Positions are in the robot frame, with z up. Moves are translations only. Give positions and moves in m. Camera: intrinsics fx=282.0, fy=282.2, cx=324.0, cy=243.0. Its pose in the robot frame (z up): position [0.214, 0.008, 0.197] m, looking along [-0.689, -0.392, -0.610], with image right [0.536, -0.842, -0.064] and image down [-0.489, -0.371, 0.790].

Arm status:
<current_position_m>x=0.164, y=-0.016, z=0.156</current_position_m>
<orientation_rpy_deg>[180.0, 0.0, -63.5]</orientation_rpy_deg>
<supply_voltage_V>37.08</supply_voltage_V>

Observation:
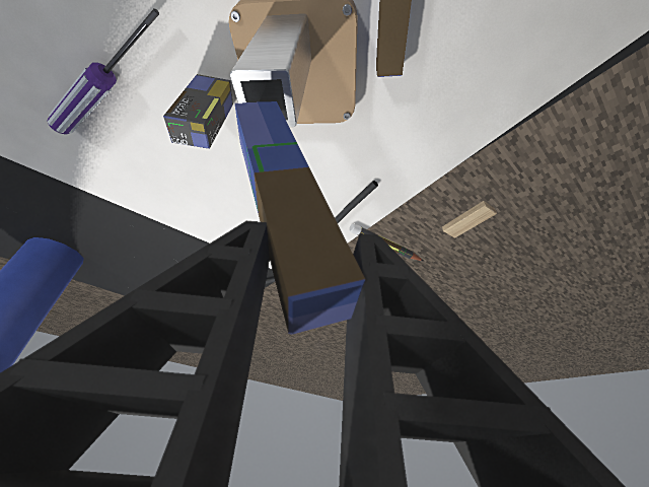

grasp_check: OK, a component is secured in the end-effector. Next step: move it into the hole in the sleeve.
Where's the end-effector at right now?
x=0.164, y=-0.016, z=0.156
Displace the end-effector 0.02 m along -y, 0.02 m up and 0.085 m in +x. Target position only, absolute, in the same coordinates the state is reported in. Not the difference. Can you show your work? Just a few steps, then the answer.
Now at x=0.164, y=-0.016, z=0.156
Move by x=0.085, y=-0.020, z=0.020
x: 0.164 + 0.085 = 0.249
y: -0.016 - 0.020 = -0.036
z: 0.156 + 0.020 = 0.176
Answer: x=0.249, y=-0.036, z=0.176
